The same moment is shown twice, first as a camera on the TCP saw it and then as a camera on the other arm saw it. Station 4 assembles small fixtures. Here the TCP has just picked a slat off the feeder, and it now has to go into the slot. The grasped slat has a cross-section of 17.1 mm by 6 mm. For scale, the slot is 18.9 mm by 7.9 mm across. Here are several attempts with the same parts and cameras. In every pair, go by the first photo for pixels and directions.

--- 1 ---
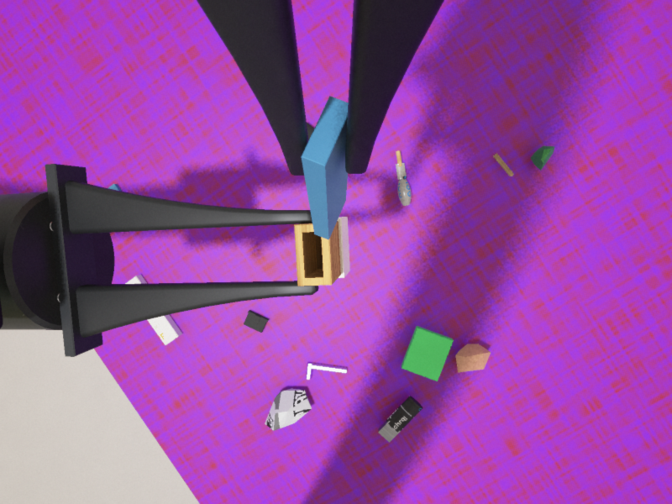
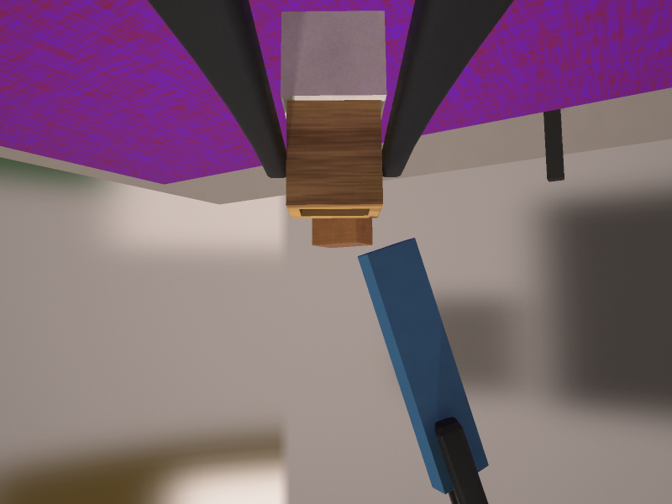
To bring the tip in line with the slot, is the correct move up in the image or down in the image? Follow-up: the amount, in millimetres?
15.5 mm down
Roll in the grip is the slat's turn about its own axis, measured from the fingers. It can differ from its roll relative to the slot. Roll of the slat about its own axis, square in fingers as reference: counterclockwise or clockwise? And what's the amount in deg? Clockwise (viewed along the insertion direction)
24° clockwise
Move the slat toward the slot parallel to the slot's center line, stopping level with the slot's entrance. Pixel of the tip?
(333, 217)

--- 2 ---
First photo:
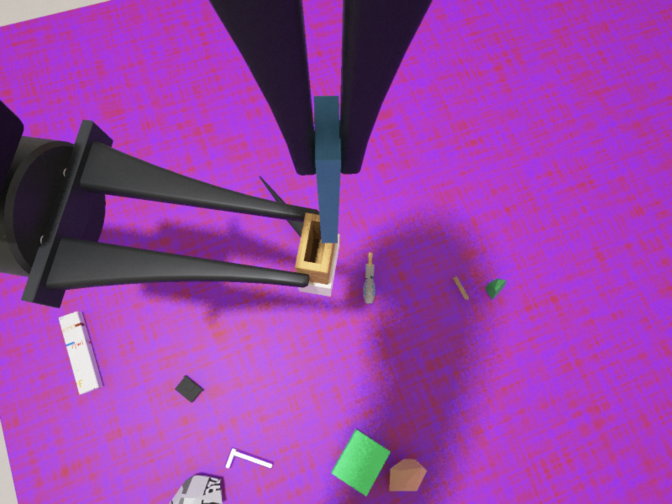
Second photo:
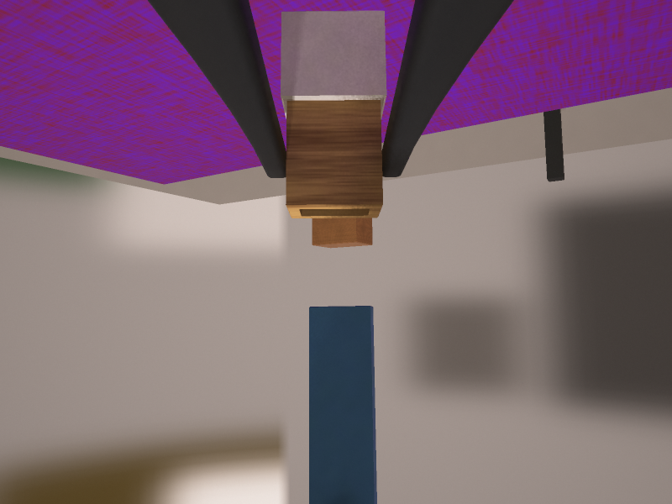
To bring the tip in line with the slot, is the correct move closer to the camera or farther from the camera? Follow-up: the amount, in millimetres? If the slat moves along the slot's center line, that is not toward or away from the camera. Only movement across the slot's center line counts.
0.4 mm closer
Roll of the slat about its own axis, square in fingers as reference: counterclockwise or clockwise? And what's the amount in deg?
0°
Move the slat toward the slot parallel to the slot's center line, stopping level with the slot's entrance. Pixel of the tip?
(329, 240)

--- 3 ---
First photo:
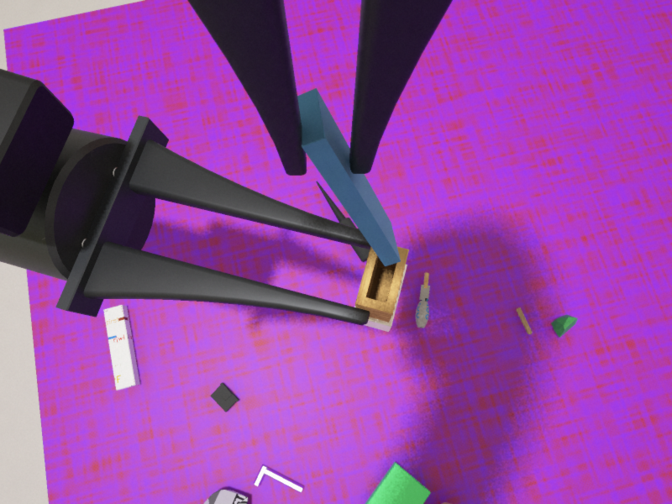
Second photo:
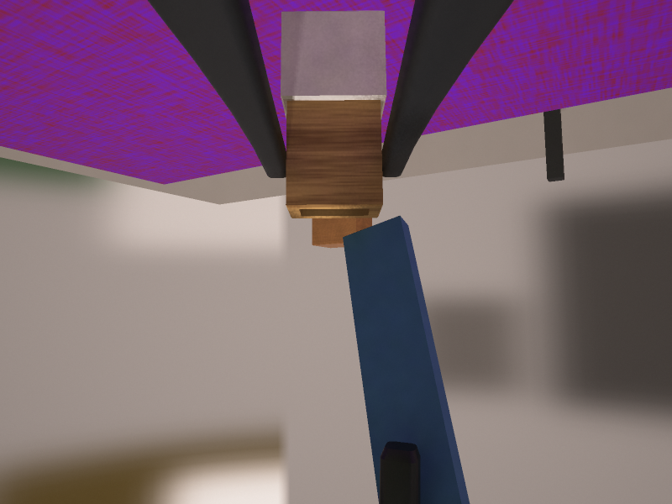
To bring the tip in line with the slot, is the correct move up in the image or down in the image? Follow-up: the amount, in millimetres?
10.8 mm down
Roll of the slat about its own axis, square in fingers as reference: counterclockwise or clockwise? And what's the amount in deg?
7° counterclockwise
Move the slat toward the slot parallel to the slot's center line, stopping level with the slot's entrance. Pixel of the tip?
(387, 248)

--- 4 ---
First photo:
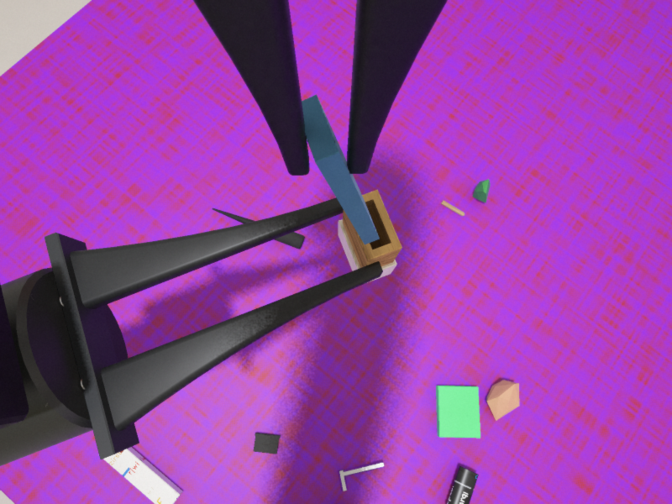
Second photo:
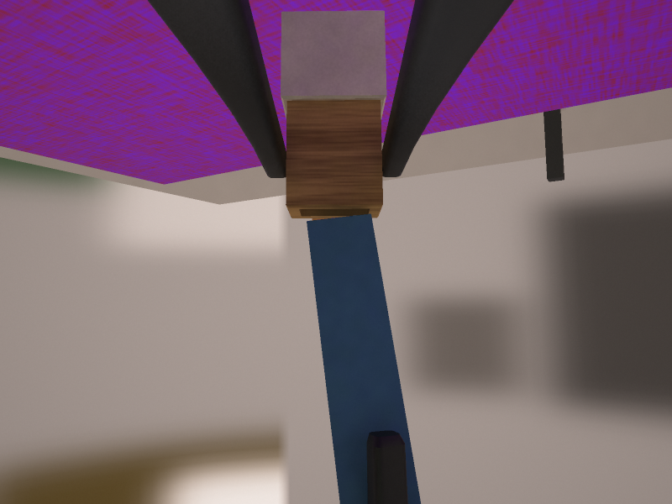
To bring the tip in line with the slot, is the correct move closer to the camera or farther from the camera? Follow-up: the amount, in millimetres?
1.0 mm farther
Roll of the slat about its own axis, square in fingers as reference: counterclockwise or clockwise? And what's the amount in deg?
17° counterclockwise
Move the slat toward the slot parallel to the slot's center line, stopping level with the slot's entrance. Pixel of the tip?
(363, 224)

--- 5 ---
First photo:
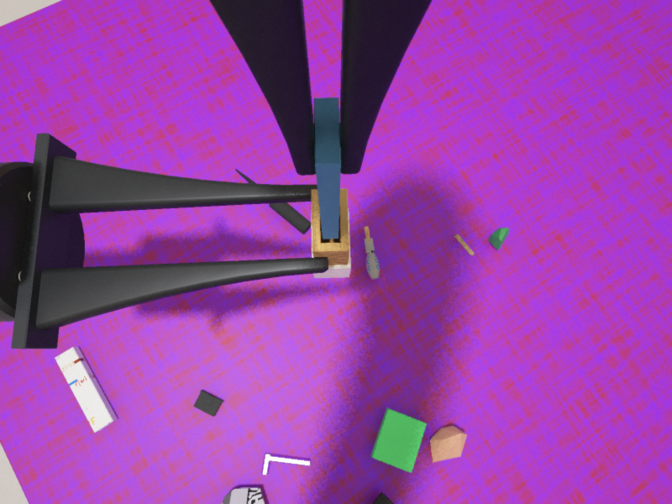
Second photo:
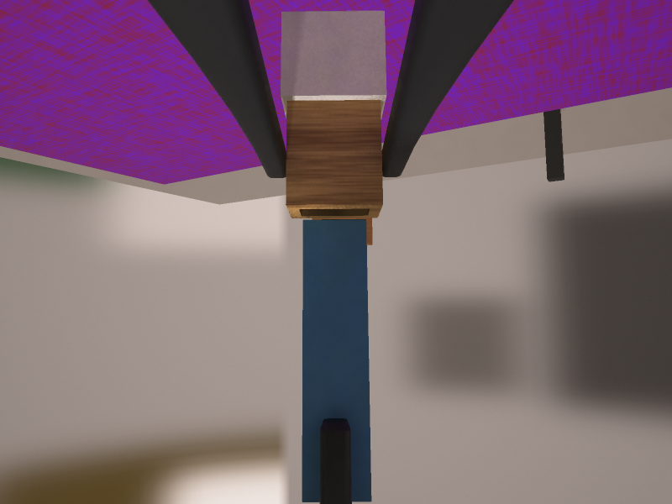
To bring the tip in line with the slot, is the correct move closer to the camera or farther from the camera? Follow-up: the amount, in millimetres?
0.0 mm
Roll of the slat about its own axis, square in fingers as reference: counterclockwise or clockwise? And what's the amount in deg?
0°
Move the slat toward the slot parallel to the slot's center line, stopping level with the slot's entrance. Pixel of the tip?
(330, 219)

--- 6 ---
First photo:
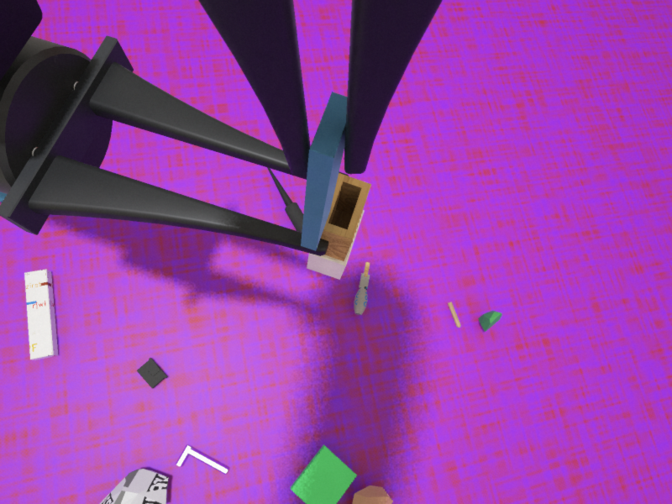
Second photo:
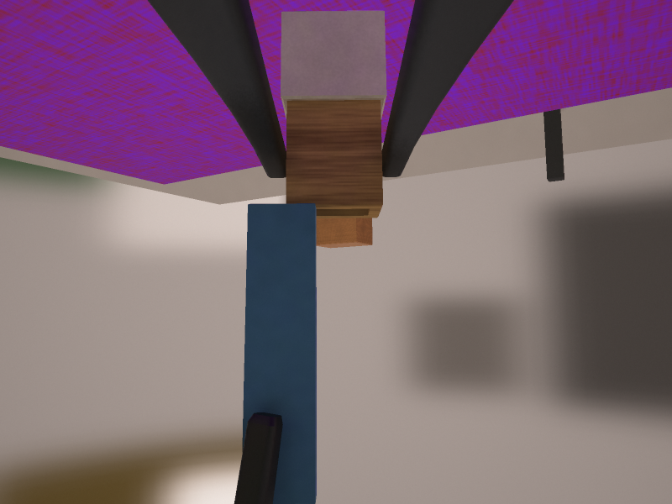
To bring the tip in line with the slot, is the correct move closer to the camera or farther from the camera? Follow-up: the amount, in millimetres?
12.5 mm farther
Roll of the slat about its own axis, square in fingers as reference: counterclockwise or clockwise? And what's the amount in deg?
20° clockwise
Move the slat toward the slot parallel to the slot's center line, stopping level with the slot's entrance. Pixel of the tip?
(315, 228)
